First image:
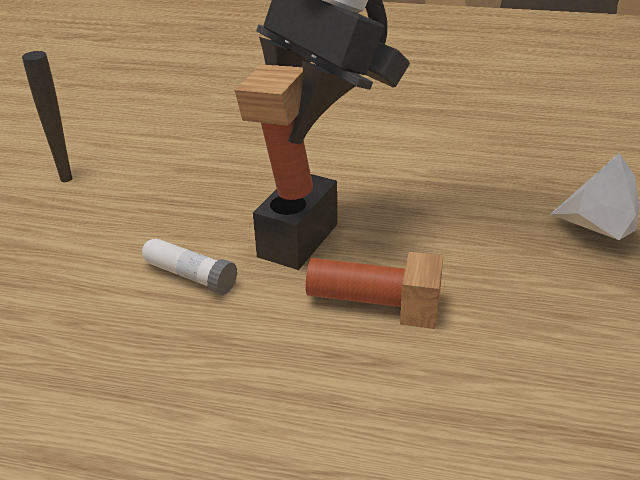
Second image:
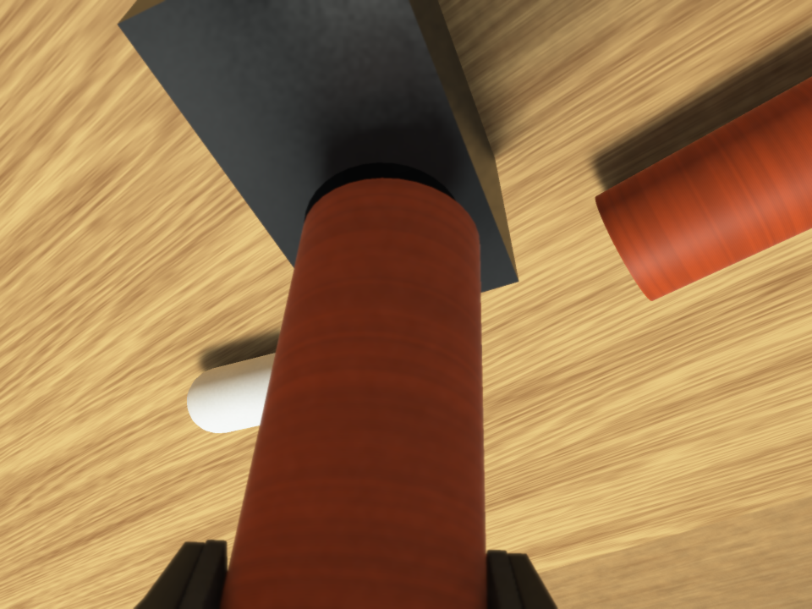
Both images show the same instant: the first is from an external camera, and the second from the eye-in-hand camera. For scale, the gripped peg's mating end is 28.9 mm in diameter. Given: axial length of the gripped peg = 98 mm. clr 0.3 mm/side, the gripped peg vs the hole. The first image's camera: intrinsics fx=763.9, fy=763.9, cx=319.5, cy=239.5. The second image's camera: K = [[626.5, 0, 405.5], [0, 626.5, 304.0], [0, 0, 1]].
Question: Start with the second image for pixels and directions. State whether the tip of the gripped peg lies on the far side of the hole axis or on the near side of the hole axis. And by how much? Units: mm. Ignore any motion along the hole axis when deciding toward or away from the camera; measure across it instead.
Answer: 6.9 mm to the near side
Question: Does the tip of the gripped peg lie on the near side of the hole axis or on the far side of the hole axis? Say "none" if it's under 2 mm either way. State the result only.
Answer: near side
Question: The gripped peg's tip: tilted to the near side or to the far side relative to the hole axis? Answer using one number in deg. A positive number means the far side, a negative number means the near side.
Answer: -8
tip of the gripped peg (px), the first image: (295, 188)
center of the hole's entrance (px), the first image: (288, 204)
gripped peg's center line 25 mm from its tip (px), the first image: (289, 162)
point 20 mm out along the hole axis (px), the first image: (286, 183)
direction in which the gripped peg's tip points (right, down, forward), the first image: [0.16, 0.77, 0.62]
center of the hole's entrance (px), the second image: (383, 231)
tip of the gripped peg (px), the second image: (390, 246)
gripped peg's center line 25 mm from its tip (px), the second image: (378, 378)
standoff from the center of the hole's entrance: 12.6 mm
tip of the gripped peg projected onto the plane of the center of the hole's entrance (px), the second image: (391, 200)
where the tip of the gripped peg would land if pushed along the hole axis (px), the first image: (296, 202)
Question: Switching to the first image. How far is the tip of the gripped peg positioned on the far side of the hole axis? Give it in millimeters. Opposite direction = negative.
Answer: 2.8
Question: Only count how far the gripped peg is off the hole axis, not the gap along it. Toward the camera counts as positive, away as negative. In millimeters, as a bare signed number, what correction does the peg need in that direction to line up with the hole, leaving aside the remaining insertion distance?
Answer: 2.8
